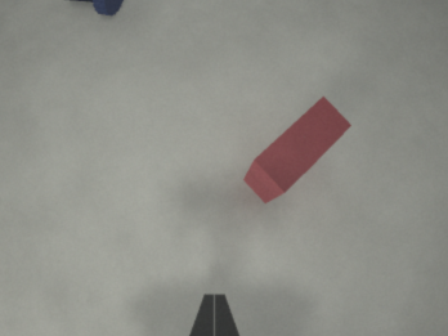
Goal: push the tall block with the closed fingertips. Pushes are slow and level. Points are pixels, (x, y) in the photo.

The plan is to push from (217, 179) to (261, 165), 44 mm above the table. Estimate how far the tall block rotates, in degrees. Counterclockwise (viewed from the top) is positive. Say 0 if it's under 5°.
0
